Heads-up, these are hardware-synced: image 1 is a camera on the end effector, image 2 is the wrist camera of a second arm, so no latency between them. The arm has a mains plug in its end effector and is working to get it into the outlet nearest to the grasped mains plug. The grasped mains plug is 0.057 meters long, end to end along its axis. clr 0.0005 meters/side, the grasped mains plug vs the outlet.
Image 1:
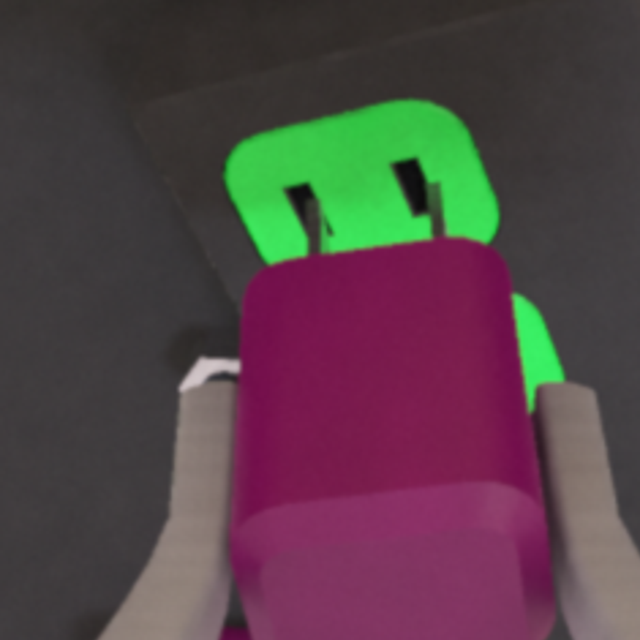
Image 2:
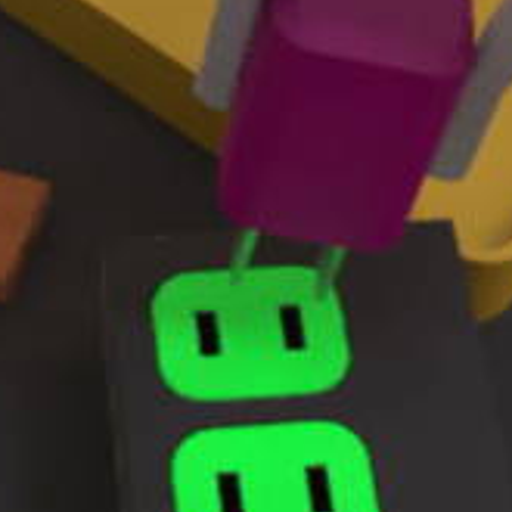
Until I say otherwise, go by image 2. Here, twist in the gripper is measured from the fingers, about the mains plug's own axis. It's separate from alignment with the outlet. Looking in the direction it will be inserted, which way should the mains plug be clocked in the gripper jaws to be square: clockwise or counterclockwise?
Clockwise
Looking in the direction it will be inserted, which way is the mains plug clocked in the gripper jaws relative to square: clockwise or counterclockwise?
Counterclockwise
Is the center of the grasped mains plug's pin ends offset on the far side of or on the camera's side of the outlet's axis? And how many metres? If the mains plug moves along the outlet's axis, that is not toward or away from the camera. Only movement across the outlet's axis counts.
far side, 0.004 m
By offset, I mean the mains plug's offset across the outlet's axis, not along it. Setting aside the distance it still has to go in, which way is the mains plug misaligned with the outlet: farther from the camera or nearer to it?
Farther
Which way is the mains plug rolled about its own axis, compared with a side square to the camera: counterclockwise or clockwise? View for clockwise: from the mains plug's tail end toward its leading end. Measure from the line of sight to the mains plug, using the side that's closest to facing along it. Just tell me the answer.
counterclockwise
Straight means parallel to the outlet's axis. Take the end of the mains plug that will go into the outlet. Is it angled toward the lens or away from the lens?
Toward the lens
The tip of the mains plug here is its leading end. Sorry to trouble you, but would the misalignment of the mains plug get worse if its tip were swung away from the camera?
No
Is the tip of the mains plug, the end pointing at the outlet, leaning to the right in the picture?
No
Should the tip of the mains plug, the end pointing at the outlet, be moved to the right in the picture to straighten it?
Yes
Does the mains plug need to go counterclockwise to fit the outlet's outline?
Yes
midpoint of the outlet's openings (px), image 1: (361,200)
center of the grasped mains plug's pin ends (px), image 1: (377,213)
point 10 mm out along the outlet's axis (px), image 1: (351,259)
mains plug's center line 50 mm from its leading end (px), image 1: (393,545)
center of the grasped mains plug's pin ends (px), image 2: (277,278)
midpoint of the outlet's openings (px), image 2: (250,330)
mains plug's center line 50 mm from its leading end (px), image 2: (365,32)
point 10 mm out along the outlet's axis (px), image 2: (255,292)
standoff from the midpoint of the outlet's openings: 0.008 m
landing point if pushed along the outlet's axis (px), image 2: (273,308)
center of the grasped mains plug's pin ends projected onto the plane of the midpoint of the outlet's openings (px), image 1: (384,167)
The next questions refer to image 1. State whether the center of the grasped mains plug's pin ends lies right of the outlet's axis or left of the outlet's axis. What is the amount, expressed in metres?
right, 0.002 m
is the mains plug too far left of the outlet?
no
